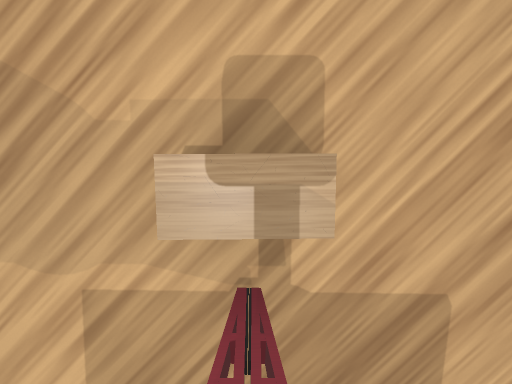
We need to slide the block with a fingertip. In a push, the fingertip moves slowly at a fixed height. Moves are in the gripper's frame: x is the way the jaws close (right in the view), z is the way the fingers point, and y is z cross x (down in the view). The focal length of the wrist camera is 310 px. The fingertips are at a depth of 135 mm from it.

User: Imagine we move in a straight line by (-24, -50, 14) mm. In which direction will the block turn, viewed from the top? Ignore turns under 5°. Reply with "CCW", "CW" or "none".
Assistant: CW
